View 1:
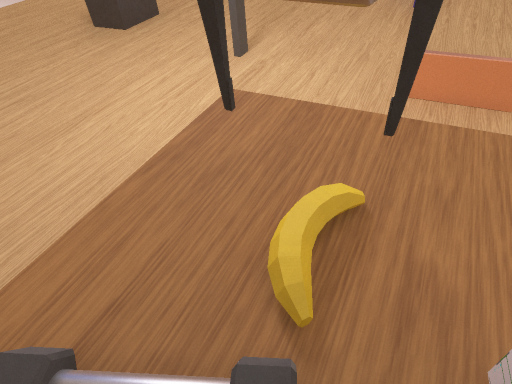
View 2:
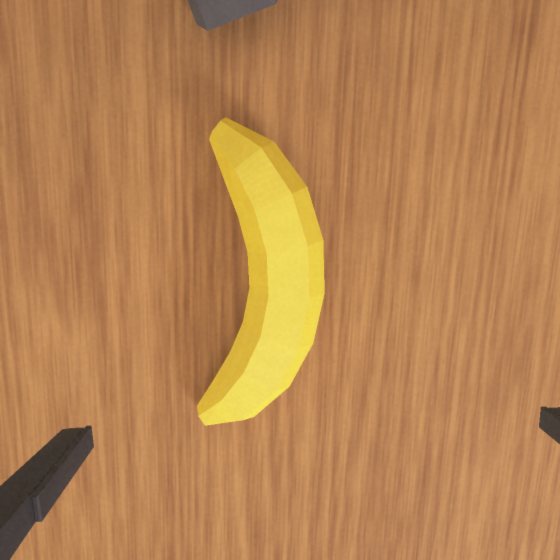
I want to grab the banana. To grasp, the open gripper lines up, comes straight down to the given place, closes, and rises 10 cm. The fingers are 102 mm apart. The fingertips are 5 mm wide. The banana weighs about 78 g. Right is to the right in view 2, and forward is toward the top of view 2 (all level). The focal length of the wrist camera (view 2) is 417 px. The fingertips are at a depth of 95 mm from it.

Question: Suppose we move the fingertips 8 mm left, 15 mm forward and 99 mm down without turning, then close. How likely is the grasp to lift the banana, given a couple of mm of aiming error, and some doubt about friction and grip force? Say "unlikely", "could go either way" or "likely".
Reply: likely

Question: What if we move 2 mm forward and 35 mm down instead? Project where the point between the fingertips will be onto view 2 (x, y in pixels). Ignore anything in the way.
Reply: (305, 361)

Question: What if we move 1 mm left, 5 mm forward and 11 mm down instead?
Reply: (311, 385)

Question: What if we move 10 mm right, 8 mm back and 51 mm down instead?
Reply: (327, 369)

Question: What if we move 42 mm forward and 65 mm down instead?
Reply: (298, 225)
